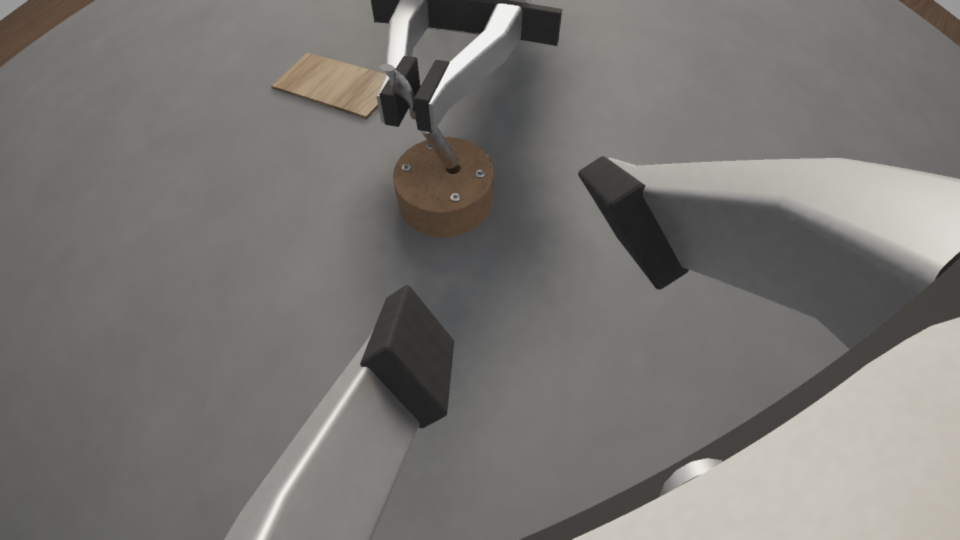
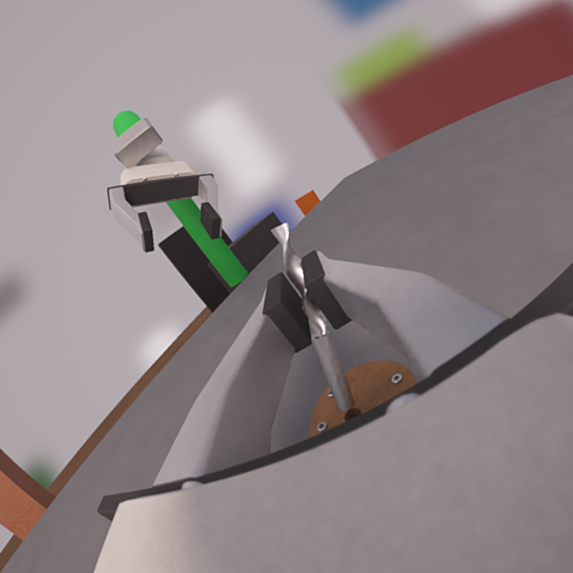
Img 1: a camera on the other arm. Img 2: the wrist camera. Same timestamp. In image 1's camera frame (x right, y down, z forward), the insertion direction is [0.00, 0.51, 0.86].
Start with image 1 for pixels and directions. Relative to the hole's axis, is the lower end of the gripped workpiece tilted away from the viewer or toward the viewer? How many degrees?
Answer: 10 degrees away
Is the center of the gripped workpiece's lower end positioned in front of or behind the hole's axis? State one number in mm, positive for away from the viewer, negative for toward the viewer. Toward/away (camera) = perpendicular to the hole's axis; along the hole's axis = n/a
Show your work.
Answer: Image 1: lower end at (451, 162), hole at (453, 168)
Image 2: lower end at (347, 407), hole at (352, 415)
Let g be the gap along the axis, d the offset away from image 1's camera, and s the offset to the right in image 1
s ≈ -0.5 mm
In image 1 it looks 3.3 mm out along the axis: 0.67 g + 0.74 d = 3.3
In image 2 it looks 4.8 mm out along the axis: 0.7 g - 0.72 d - 0.01 s = 4.8
Solving: g = 5.9 mm, d = -0.9 mm
=> -0.9
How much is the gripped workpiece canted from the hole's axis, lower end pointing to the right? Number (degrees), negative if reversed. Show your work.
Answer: Lower end at (451, 162)
50 mm back along its center line: (418, 114)
If it were straight, that would be at (447, 96)
The difference has a component of 29.4 px to the left
At about 2.01 px/mm, that's 29.4 / 2.01 = 14.6 mm
Its tail end leans asin(14.6 / 50) = 17° that way, so its lower end points to the right
=> 17
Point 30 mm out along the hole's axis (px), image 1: (450, 131)
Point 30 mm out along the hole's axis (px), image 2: (320, 377)
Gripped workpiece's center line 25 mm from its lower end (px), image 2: (330, 362)
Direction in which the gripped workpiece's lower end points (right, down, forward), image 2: [0.36, 0.93, 0.08]
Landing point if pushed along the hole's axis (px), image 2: (352, 413)
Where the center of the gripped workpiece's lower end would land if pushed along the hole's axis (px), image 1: (452, 169)
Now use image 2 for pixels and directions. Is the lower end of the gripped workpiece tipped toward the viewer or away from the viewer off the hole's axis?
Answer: Toward
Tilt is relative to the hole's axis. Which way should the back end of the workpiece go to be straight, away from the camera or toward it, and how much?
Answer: Toward the camera, 10 degrees.
